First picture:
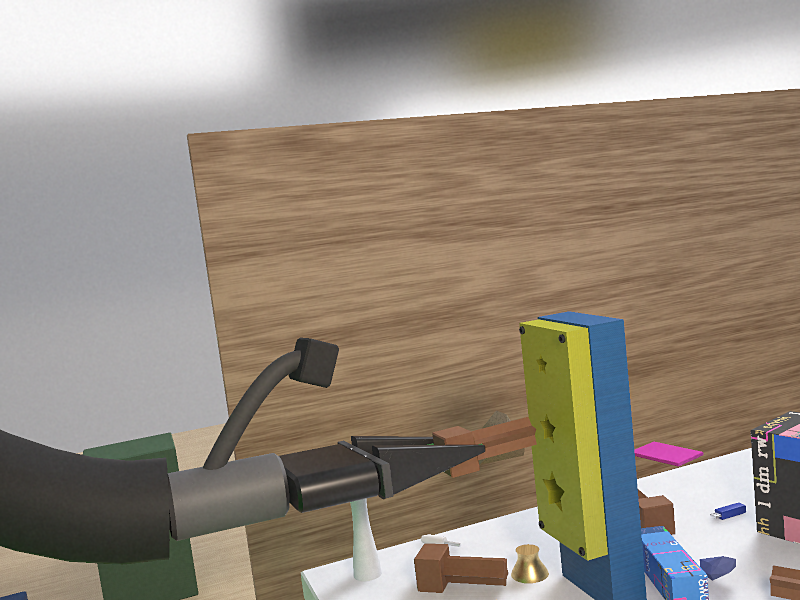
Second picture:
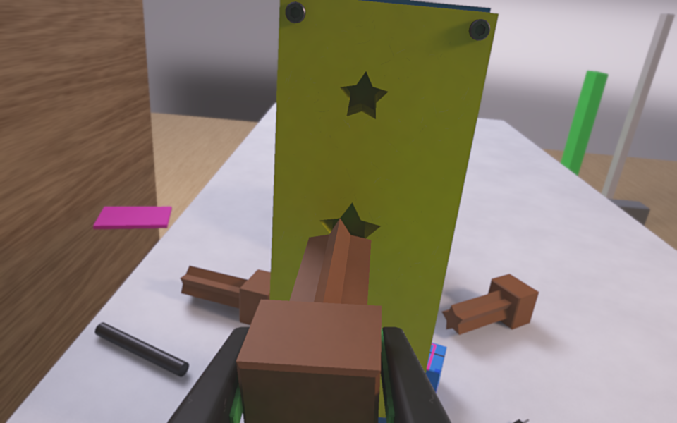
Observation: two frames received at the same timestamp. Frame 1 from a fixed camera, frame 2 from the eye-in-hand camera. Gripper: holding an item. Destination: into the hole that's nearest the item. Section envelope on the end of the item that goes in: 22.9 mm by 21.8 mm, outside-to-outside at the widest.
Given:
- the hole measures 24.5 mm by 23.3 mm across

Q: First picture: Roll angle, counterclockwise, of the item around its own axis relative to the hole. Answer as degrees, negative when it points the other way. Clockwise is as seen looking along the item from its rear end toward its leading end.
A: 5.0
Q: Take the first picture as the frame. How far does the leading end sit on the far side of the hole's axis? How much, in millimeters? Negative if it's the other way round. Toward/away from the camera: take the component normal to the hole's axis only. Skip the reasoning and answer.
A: 2.9
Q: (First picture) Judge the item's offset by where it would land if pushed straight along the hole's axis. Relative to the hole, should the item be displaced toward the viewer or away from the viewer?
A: Toward the viewer
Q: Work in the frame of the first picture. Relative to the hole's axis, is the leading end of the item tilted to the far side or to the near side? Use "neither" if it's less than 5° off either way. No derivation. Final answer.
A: neither
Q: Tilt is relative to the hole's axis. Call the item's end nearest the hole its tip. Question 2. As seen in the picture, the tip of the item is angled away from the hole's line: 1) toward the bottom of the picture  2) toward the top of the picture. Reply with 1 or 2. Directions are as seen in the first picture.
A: 2
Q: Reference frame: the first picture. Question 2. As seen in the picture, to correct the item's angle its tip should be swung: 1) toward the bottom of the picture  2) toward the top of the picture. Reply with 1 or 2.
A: 1
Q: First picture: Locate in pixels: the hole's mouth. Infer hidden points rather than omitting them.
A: (547, 428)
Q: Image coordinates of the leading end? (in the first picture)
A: (530, 431)
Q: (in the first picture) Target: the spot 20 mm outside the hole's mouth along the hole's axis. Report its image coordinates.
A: (526, 433)
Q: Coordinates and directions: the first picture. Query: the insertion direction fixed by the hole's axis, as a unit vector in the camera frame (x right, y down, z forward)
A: [0.93, -0.15, 0.33]
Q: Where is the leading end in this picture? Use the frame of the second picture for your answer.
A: (340, 247)
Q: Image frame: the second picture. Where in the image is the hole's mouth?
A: (349, 232)
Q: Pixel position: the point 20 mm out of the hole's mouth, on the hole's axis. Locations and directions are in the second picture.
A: (348, 256)
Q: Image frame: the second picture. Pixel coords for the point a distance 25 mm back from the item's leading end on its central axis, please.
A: (333, 286)
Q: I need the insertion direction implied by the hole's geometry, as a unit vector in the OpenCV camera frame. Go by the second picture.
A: [0.04, -0.39, 0.92]
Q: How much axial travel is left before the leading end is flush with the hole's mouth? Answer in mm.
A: 13.9 mm
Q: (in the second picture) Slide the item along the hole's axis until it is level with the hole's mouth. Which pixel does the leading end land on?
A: (341, 231)
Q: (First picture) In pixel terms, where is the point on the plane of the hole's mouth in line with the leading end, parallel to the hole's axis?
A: (545, 427)
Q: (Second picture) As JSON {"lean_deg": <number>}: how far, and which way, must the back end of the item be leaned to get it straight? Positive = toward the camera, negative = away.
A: {"lean_deg": 2.5}
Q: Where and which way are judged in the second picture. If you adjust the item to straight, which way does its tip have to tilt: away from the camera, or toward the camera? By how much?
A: Away from the camera, 2.5 degrees
